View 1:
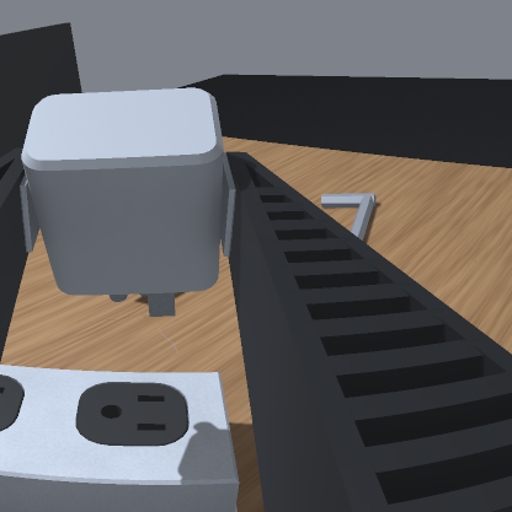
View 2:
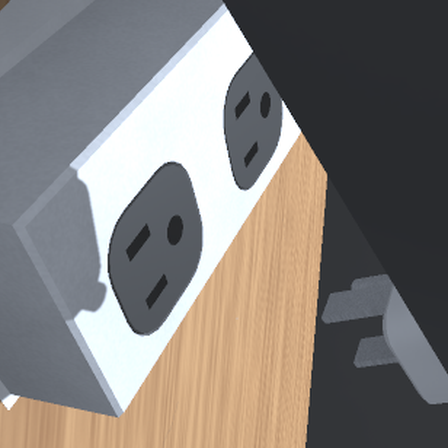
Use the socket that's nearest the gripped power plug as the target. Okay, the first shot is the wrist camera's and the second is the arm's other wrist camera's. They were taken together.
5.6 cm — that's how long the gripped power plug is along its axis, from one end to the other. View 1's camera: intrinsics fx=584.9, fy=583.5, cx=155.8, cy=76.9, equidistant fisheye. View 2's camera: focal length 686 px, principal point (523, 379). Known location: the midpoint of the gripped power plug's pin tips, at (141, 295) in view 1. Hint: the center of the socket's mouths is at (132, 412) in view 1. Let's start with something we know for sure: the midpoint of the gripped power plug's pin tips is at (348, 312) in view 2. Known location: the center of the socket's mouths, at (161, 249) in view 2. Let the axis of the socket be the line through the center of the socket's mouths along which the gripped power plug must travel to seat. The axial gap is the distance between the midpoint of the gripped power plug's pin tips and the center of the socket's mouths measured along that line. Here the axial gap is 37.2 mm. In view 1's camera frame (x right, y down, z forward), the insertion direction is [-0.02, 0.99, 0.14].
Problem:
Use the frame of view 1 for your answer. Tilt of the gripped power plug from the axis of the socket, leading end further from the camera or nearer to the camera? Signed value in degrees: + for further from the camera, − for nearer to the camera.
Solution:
26
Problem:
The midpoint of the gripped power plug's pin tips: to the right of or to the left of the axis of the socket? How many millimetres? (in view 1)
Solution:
2 mm right
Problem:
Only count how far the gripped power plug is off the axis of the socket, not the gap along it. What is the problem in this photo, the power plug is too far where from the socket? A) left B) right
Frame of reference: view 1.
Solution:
B
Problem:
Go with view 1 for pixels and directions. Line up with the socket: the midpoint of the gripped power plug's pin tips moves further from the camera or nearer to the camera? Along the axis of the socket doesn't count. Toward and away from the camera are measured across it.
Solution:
nearer
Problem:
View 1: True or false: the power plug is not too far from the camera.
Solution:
False
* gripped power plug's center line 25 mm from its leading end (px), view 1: (134, 231)
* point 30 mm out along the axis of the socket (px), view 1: (132, 325)
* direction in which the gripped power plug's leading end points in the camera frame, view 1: [0.05, 0.83, 0.55]
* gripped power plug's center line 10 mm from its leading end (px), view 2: (395, 305)
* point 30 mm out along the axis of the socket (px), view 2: (314, 284)
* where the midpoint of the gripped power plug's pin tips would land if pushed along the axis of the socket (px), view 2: (160, 270)
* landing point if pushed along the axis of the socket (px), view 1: (140, 405)
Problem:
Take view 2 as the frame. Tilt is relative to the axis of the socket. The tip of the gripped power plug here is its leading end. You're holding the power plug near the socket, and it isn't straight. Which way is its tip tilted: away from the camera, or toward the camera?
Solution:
away
